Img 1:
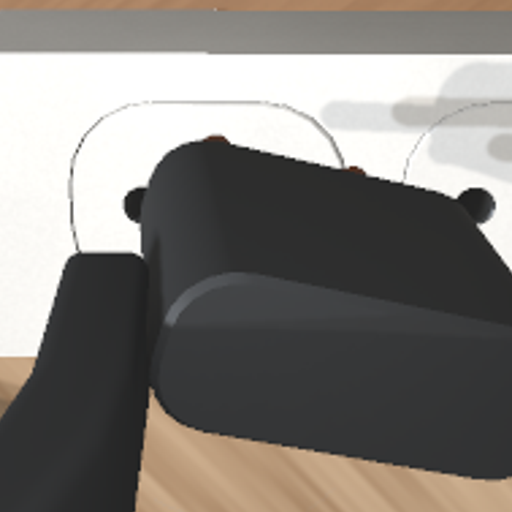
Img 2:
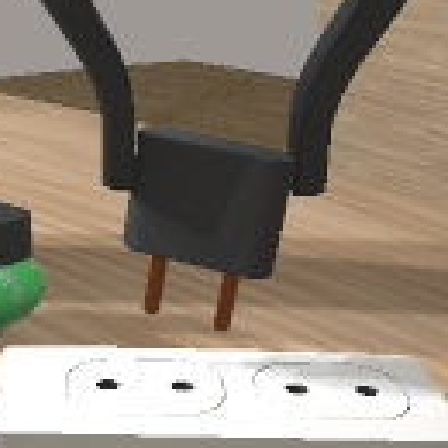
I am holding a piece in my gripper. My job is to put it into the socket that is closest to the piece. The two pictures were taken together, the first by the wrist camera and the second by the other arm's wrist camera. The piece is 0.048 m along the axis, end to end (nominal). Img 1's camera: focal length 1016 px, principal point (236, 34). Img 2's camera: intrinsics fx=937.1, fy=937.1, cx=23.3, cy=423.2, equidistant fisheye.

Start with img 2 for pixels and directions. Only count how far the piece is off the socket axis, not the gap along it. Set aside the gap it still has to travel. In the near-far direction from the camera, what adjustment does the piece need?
Move it nearer the camera.
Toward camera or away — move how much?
13.1 mm toward the camera.
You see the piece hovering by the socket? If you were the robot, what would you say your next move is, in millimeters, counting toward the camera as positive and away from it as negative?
+13.1 mm
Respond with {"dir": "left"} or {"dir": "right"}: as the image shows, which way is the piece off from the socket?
{"dir": "right"}
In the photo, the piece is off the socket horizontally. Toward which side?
The right side
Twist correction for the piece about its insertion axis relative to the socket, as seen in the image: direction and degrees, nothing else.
counterclockwise 16°
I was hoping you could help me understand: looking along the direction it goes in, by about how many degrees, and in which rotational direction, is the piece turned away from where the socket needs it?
16° clockwise
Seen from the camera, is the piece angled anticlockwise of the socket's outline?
No
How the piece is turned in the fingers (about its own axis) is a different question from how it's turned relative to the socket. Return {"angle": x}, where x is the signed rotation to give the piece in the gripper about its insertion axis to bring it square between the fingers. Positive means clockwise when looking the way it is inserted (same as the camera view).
{"angle": -16}
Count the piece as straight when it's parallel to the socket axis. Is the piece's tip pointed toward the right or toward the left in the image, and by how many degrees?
Toward the left, 7°
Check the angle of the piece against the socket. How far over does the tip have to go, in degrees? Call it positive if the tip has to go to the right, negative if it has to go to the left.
+7°
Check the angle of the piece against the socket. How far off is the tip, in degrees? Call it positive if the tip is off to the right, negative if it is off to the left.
-7°
